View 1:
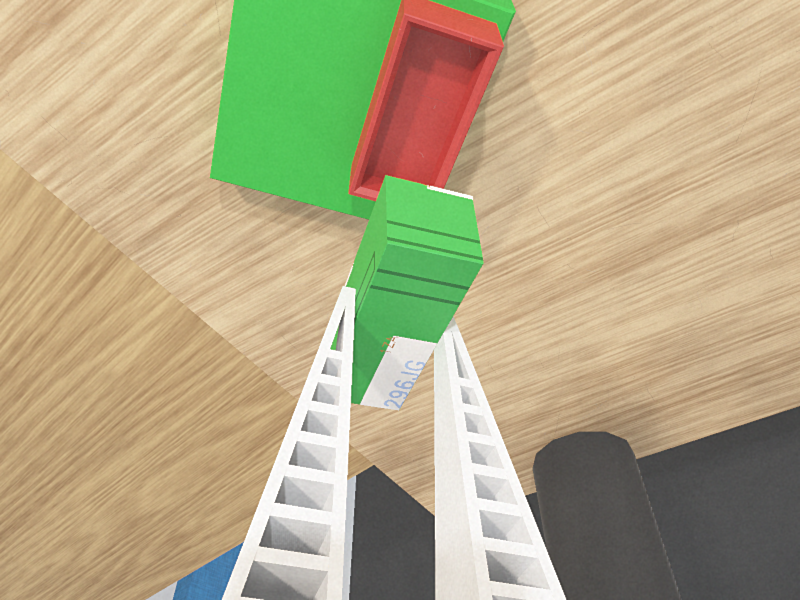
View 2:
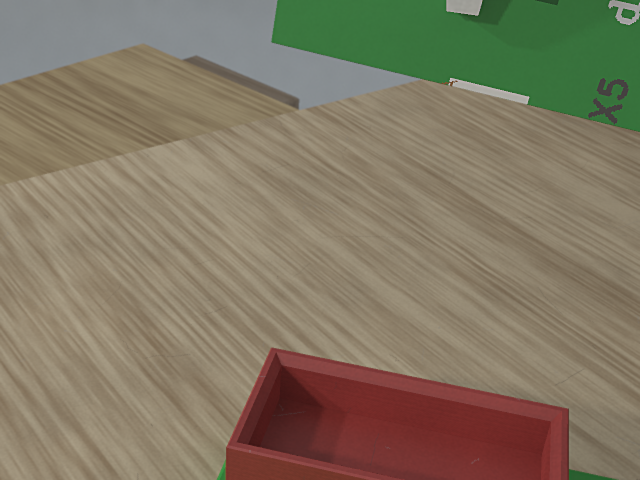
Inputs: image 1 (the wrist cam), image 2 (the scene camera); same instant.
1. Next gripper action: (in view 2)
Swing the held part's rear end 5.2° left and 3.3° to the near side, pivoting on its leading end. Move the held part 0.0098 m to the far side. Then slide it straight in.
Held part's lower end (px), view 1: (391, 271)
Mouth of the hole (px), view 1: (419, 126)
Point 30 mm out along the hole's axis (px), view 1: (421, 169)
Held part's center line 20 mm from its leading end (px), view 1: (393, 332)
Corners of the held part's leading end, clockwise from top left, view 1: (385, 174), (472, 195), (396, 345), (327, 333)
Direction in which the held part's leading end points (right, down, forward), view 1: [-0.03, -0.74, 0.67]
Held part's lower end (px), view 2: (458, 66)
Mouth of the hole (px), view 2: (405, 426)
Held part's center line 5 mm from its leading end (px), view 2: (465, 36)
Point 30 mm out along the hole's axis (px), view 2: (423, 317)
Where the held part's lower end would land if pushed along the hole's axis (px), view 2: (395, 456)
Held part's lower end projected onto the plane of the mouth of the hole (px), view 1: (394, 117)
